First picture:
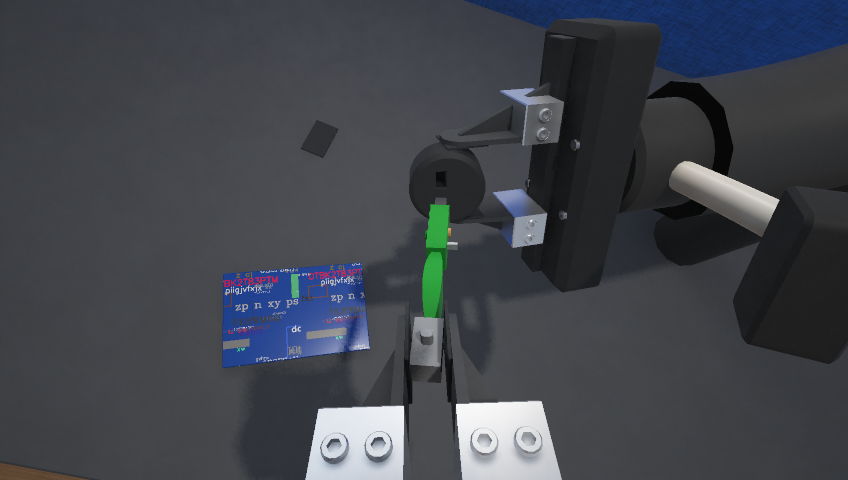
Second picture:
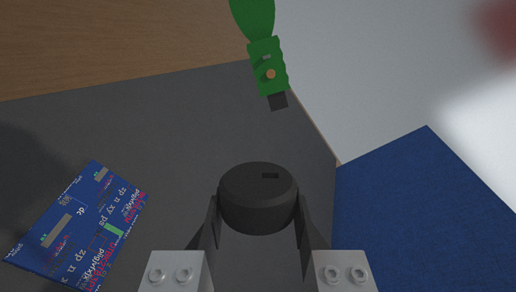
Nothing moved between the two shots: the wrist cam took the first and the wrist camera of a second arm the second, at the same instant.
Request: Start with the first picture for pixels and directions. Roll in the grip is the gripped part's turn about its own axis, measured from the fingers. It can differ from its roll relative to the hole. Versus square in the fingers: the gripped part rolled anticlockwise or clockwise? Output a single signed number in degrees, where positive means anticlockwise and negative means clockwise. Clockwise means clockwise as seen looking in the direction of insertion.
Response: +1
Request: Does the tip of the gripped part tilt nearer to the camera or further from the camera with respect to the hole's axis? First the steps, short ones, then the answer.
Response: Tip at x=441, y=204
50 mm back along its center line: x=430, y=324
If it were straight, that would be at x=451, y=290
The difference has a component of 37.2 px further from the camera
At about 2.83 px/mm, that's 37.2 / 2.83 = 13.1 mm
Its back end leans asin(13.1 / 50) = 15° that way, so its tip points nearer to the camera
So: Nearer
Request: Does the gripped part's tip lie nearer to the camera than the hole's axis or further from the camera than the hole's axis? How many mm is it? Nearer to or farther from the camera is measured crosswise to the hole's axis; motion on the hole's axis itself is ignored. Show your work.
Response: The first picture: tip at x=441, y=204, hole at x=441, y=180
The second picture: tip at x=279, y=108, hole at x=269, y=174
Let g be the gap along the axis, d the offset away from the first picture's camera, and s the offset to the right in the first picture
s ≈ -1.2 mm
In the first picture it looks 8.7 mm out along the axis: 0.4 g + 0.92 d + 0.01 s = 8.7
In the second picture it looks 26.1 mm out along the axis: 0.84 g - 0.09 d - 0.53 s = 26.1
Solving: g = 29.9 mm, d = -3.5 mm
So: 3.5 mm nearer
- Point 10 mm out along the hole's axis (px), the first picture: x=442, y=189
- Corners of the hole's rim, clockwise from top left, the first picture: x=435, y=172, x=446, y=171, x=446, y=187, x=436, y=188
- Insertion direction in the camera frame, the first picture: [-0.02, -0.52, 0.85]
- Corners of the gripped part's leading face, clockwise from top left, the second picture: x=270, y=109, x=287, y=105, x=288, y=107, x=271, y=112
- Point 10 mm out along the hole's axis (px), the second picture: x=270, y=154
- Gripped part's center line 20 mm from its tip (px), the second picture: x=265, y=56
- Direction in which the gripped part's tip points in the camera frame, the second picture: [0.28, 0.91, 0.32]
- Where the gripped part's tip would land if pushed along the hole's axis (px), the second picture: x=277, y=173
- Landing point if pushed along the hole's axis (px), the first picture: x=437, y=173
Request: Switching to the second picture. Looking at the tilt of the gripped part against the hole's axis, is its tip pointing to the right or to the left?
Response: Right
